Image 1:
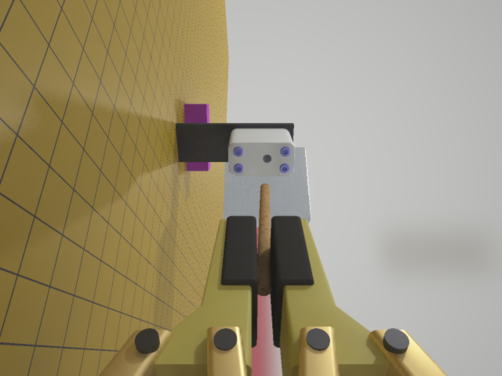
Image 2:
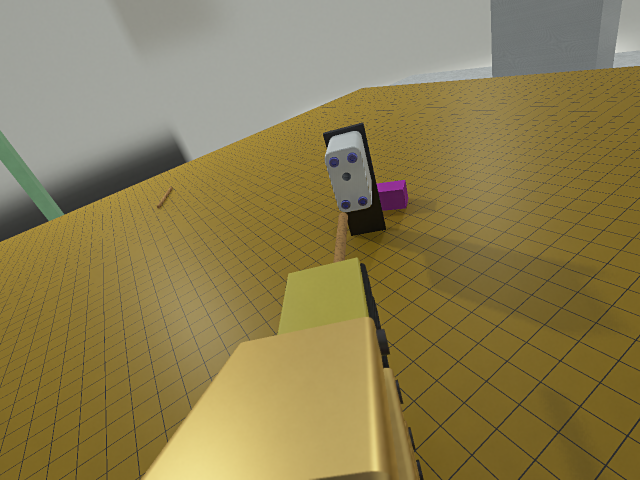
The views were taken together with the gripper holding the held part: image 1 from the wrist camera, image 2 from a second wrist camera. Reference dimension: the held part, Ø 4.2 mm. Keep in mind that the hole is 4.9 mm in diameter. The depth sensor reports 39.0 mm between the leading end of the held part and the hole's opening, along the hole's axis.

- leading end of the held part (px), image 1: (265, 187)
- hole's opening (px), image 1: (267, 158)
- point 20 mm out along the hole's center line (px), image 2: (344, 192)
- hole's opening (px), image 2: (346, 176)
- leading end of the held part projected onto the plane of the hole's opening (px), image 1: (262, 158)
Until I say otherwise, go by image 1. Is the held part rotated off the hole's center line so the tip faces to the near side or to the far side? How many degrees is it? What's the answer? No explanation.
0°
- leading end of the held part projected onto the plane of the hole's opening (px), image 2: (347, 181)
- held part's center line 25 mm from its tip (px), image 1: (264, 214)
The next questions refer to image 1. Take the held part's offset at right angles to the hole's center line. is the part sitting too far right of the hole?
no
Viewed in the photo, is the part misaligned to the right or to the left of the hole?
Left
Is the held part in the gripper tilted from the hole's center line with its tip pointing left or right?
right
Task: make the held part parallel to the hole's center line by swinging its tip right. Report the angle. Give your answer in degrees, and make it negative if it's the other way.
-3
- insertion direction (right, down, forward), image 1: [0.00, -0.41, 0.91]
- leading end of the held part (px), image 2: (343, 216)
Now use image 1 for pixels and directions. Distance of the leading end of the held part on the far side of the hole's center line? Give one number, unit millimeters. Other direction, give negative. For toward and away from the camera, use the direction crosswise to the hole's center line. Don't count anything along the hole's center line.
-0.6
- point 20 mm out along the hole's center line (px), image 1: (269, 172)
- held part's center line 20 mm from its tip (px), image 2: (340, 242)
